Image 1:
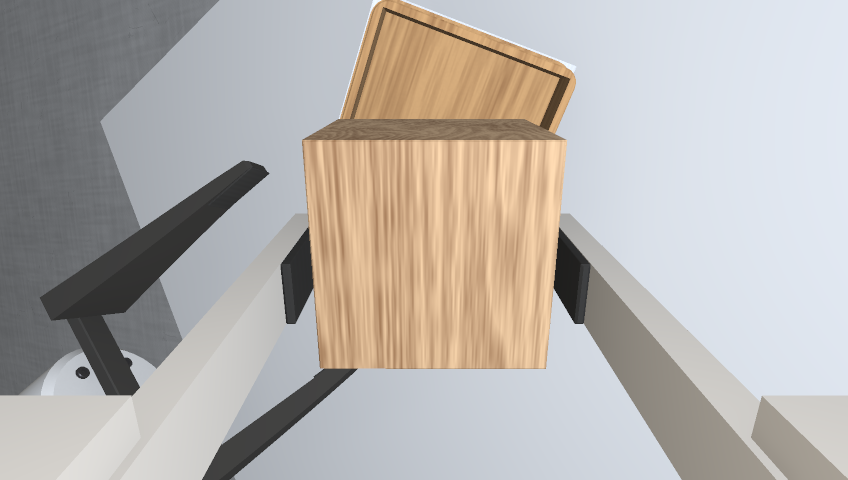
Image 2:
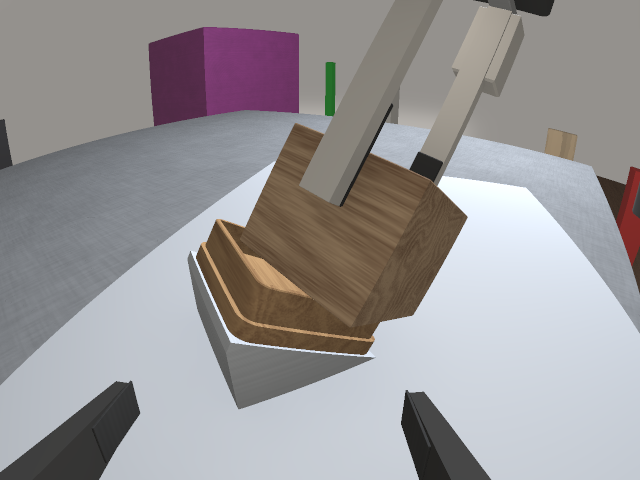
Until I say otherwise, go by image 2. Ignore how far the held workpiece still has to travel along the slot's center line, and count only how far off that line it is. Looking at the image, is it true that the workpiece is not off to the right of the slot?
No

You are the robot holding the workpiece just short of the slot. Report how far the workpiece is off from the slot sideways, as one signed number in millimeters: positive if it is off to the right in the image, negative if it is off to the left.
+14.9 mm

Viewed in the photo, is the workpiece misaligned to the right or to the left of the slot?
Right

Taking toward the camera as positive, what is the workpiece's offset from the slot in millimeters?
13.8 mm

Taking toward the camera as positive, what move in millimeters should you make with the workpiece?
-13.8 mm

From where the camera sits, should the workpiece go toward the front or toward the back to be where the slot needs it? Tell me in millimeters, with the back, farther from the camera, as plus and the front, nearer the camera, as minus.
+13.8 mm
